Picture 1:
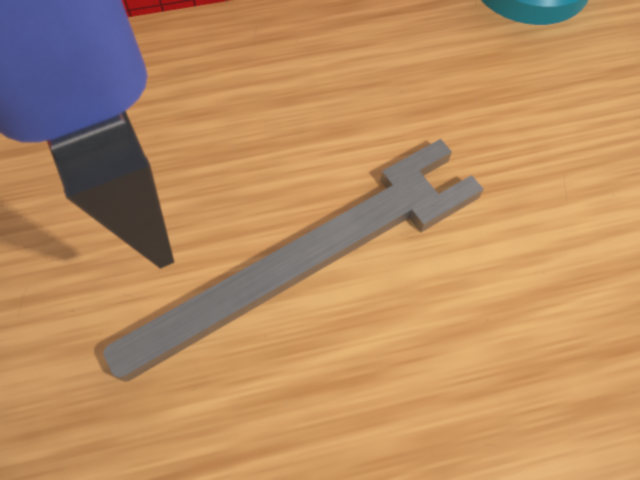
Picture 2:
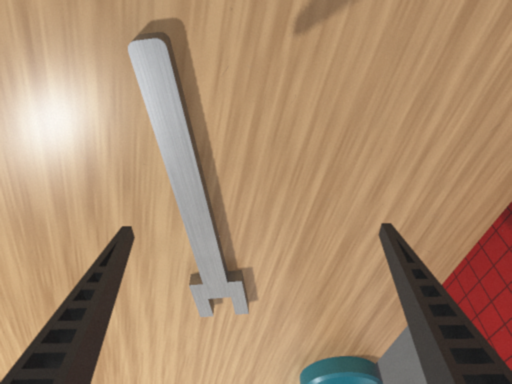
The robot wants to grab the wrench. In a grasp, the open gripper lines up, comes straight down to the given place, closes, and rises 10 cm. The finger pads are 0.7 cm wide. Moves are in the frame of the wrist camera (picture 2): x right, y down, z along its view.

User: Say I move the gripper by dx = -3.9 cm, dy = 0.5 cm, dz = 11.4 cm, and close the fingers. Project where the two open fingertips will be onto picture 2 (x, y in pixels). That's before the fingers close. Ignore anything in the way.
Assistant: (131, 221) and (271, 220)

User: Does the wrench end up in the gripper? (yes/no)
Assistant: yes

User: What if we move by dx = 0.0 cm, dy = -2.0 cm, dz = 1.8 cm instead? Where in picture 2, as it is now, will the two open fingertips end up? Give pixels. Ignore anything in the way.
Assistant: (146, 182) and (366, 179)

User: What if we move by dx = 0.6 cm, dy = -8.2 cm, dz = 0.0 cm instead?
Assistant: (148, 27) and (395, 25)

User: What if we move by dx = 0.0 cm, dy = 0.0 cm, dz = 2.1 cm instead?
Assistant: (148, 226) and (364, 224)

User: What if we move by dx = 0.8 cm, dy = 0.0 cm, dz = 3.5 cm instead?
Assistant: (173, 224) and (373, 221)

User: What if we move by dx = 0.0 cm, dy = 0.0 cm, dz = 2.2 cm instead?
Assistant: (148, 226) and (364, 224)

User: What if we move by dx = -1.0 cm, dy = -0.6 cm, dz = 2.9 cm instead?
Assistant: (131, 211) and (338, 209)

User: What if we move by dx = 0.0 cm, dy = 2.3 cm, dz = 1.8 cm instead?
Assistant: (146, 279) and (366, 277)

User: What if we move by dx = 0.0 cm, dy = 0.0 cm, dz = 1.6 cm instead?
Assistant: (145, 227) and (367, 225)
